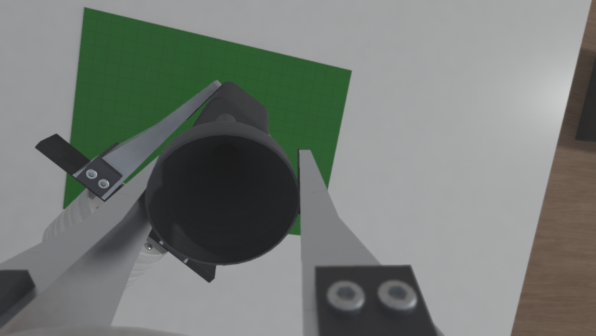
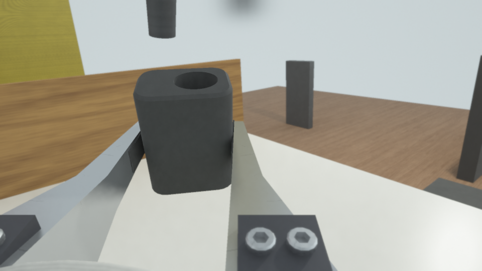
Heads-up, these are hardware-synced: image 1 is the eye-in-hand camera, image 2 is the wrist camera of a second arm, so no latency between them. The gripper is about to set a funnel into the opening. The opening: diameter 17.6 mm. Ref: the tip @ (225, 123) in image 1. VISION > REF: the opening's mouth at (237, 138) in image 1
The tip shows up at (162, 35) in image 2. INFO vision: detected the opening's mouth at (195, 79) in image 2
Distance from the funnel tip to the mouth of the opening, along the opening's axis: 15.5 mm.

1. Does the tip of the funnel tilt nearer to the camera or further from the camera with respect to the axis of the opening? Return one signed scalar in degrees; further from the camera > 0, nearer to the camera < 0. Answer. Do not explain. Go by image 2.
-2
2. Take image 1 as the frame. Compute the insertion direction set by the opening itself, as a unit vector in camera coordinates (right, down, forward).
[-0.07, -0.40, 0.91]
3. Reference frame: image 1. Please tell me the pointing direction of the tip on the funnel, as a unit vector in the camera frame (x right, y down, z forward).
[-0.17, -0.42, 0.89]
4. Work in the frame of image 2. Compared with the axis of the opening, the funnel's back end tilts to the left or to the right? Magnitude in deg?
6 degrees right
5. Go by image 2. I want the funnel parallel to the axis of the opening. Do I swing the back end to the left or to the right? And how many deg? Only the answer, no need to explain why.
6 degrees left
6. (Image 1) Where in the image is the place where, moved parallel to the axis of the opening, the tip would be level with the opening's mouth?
(228, 115)
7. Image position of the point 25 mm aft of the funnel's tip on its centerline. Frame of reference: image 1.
(225, 141)
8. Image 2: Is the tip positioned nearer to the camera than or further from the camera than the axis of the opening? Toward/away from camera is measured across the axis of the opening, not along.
further
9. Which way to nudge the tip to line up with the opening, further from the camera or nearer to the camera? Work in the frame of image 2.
nearer
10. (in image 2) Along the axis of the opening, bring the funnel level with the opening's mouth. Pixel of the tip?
(167, 73)
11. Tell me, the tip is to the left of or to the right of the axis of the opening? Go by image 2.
left
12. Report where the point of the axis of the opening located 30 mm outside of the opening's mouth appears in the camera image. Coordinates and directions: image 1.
(233, 159)
